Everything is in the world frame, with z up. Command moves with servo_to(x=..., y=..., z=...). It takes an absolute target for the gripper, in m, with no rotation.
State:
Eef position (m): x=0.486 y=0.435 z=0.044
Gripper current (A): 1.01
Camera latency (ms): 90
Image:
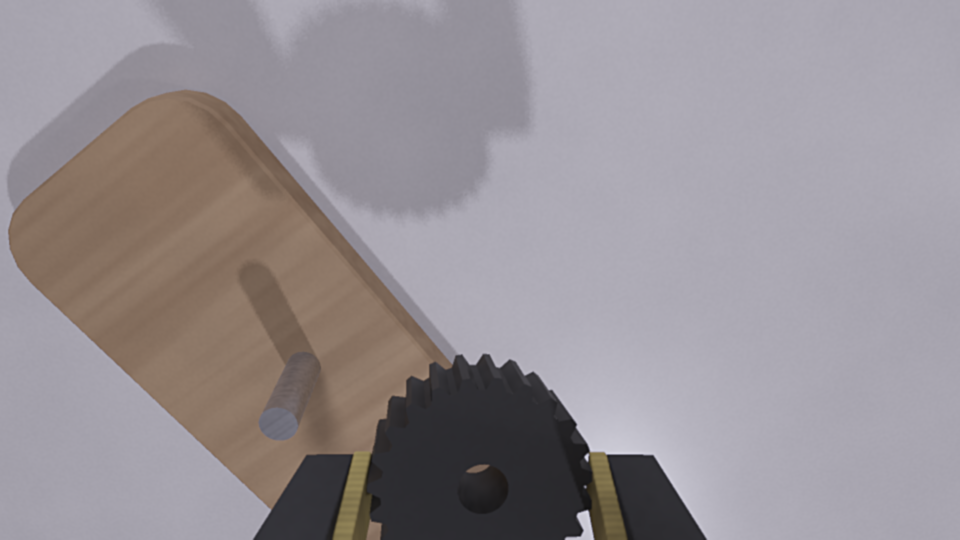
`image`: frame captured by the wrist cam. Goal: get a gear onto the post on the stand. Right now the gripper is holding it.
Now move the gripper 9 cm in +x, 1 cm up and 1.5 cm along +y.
servo_to(x=0.576, y=0.450, z=0.054)
